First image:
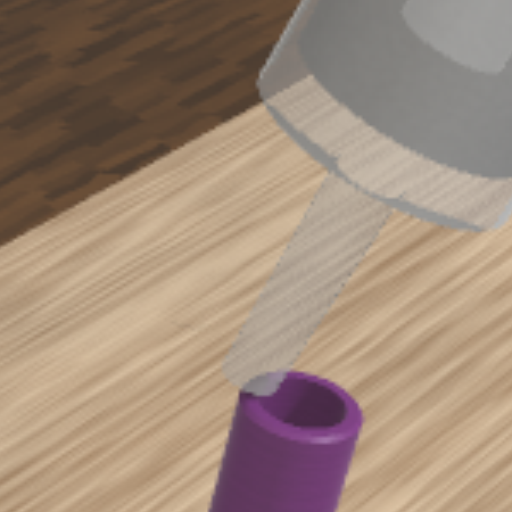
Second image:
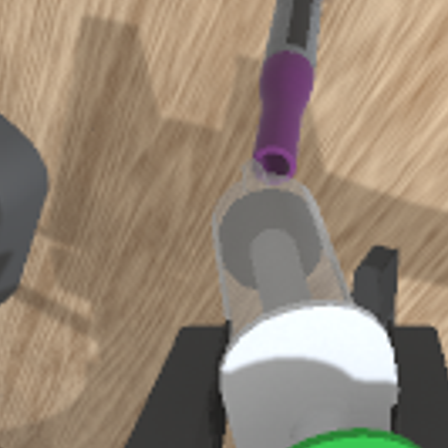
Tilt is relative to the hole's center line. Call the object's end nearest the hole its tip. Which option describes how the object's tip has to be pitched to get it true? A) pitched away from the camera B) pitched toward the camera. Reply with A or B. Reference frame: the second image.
B
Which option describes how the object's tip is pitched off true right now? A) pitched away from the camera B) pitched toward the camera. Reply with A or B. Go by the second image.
A
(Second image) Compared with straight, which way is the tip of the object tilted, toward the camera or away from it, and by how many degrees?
Away from the camera, 8°
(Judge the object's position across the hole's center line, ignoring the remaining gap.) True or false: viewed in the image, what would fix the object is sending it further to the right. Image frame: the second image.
True
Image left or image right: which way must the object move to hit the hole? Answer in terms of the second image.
Image right
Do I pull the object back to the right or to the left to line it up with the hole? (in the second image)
right
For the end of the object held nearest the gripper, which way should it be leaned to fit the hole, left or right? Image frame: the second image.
left
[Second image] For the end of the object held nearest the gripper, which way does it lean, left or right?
right
